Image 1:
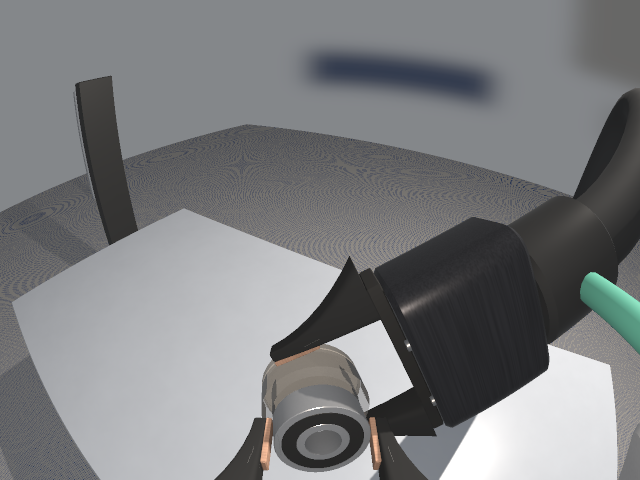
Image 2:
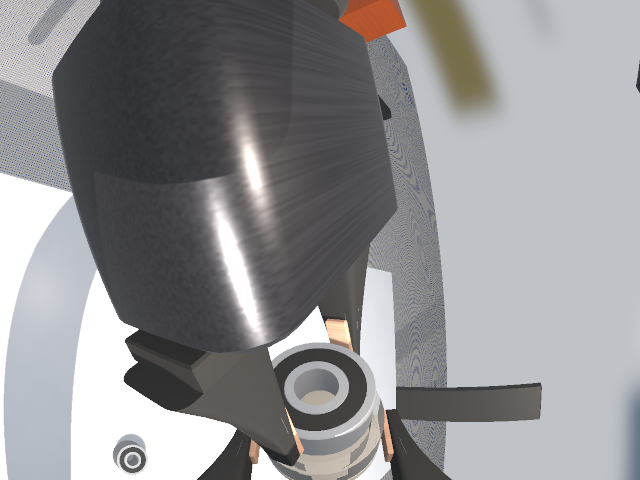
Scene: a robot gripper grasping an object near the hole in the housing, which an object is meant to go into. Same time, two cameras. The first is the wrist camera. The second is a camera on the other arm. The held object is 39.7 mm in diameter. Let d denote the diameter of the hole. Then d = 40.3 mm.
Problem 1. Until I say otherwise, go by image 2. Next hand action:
It's lined up and straight, so slide it straight in.
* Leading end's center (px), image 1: (317, 419)
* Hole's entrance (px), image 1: (316, 411)
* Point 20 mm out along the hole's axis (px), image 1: (323, 440)
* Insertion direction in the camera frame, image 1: [-0.15, -0.15, 0.98]
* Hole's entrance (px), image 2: (319, 414)
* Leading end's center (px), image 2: (319, 406)
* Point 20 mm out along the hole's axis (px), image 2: (316, 388)
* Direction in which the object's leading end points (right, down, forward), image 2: [0.06, 0.85, 0.52]
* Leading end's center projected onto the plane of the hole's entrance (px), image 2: (319, 414)
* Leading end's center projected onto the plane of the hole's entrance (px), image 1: (316, 411)
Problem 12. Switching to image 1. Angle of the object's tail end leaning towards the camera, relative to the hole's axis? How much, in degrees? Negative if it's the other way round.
0
